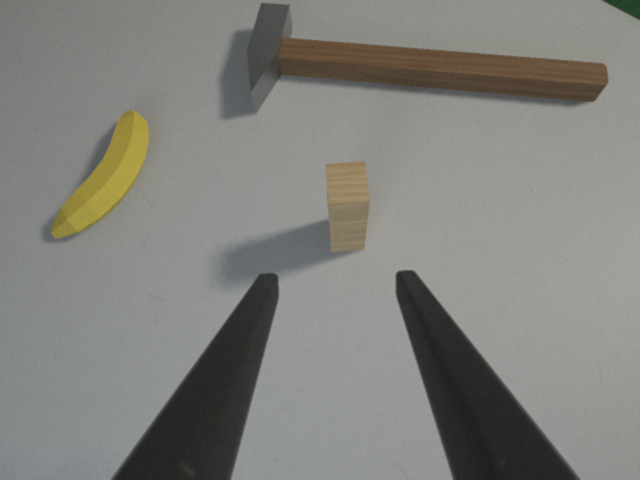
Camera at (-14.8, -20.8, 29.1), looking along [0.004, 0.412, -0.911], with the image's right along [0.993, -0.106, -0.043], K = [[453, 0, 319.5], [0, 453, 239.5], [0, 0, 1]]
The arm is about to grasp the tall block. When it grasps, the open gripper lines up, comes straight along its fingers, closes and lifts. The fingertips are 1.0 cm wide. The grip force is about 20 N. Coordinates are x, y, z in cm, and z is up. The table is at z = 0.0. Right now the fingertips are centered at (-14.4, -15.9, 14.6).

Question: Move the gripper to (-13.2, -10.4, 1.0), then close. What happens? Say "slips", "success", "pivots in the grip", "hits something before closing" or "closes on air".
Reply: closes on air
